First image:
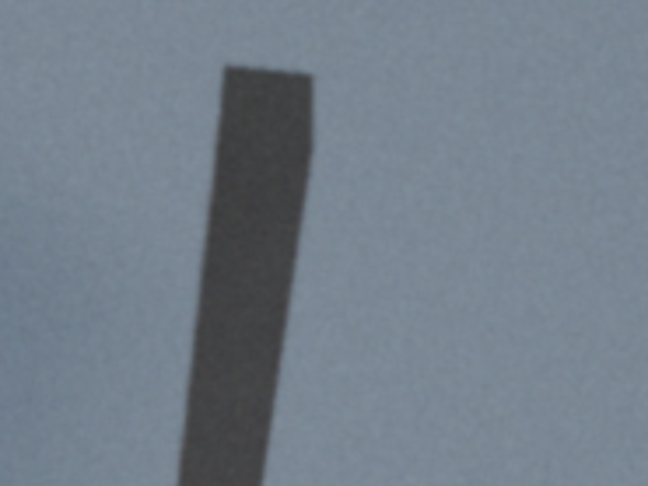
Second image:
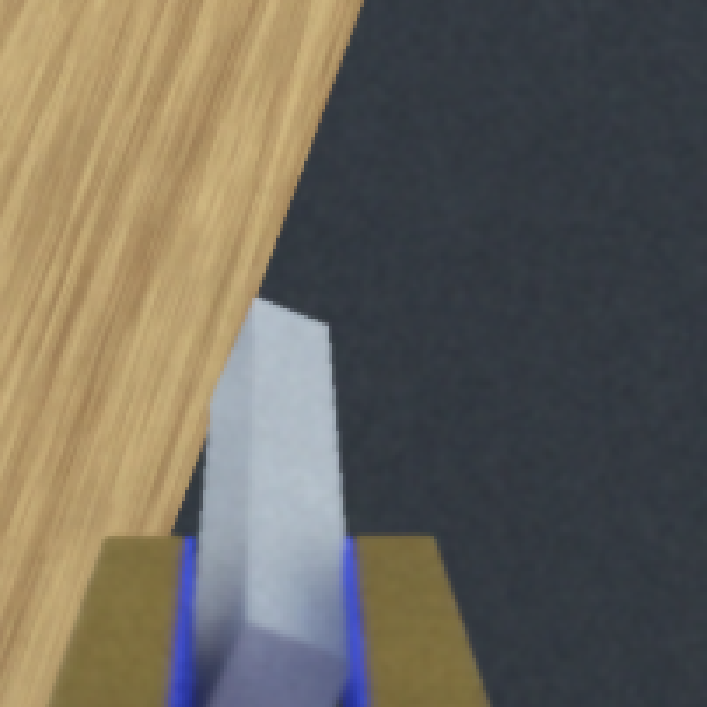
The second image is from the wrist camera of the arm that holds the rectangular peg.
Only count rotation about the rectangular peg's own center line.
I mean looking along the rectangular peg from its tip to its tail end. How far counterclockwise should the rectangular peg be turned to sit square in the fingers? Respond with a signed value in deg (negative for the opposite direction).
-22
